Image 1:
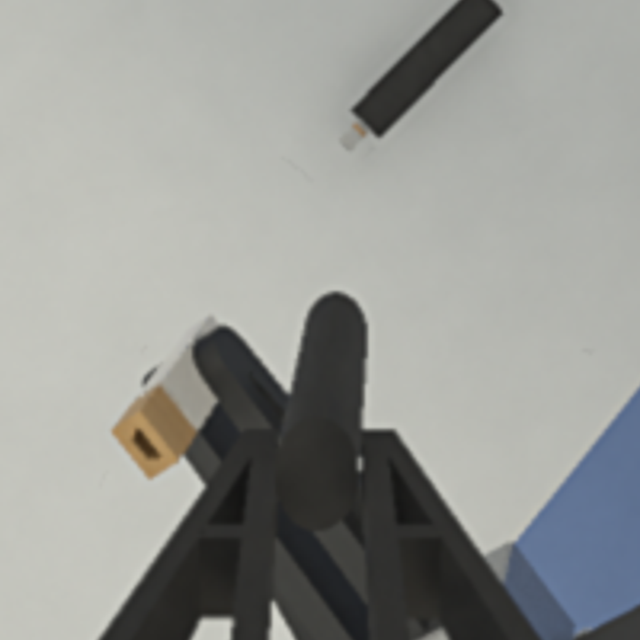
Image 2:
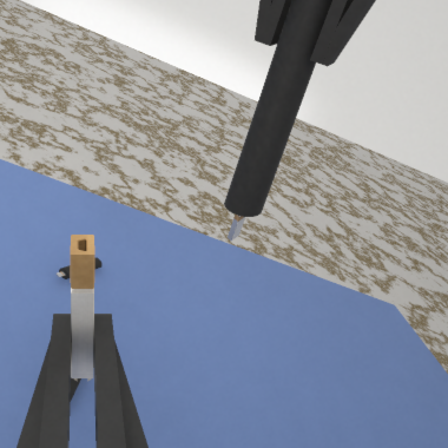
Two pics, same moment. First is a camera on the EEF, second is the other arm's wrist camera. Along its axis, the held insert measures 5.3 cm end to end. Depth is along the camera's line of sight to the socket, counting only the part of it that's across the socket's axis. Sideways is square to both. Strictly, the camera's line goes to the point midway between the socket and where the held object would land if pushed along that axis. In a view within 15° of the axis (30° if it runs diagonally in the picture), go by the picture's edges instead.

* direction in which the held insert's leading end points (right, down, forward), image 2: [-0.20, 0.90, 0.39]

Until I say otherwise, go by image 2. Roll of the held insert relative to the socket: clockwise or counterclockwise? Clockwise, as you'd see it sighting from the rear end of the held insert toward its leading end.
clockwise

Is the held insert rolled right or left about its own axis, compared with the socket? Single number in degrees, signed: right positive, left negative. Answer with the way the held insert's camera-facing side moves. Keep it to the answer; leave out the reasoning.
-37
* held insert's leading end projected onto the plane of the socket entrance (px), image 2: (231, 243)

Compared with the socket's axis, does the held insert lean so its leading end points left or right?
left

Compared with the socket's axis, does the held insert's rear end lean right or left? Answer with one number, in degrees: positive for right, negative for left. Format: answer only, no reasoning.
+11
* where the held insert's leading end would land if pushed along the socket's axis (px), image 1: (340, 314)
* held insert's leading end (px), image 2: (232, 236)
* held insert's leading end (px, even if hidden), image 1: (338, 319)
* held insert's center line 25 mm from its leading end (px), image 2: (269, 131)
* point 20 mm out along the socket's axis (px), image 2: (82, 160)
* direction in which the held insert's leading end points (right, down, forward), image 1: [0.05, -0.20, 0.98]
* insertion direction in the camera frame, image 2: [0.00, 0.92, 0.40]

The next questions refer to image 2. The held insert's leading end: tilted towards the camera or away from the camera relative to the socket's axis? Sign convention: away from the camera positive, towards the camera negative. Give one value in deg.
-2

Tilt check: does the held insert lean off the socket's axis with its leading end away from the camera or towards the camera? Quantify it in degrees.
2° towards
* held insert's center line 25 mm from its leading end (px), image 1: (329, 381)
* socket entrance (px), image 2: (82, 244)
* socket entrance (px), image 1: (144, 446)
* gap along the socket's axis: 1.6 mm

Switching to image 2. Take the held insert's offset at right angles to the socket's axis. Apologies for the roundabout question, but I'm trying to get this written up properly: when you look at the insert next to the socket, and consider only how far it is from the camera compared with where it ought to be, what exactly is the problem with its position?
It's too far from the camera

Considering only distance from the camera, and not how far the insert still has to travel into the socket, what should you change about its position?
Move it closer to the camera
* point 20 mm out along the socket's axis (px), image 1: (92, 521)

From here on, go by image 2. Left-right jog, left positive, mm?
32.5 mm

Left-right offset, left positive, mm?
-32.5 mm
